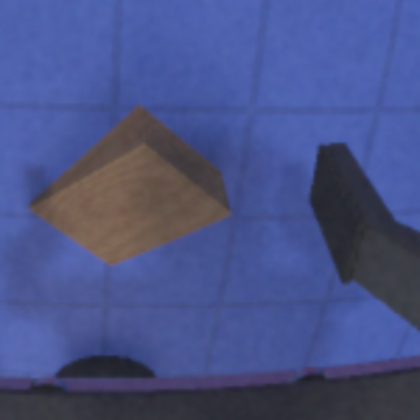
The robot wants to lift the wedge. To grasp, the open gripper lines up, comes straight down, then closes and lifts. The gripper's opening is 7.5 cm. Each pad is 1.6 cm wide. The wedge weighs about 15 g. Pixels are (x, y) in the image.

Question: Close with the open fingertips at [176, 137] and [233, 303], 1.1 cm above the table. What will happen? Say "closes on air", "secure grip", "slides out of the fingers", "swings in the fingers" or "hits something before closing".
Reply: hits something before closing
